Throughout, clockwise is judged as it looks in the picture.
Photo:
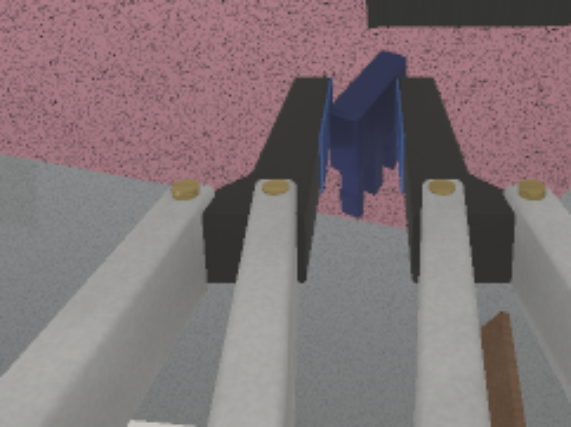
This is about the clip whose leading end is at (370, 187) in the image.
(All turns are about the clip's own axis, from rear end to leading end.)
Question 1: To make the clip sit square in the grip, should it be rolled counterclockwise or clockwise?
counterclockwise
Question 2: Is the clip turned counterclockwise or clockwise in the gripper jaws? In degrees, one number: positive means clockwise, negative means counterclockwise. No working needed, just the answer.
+28
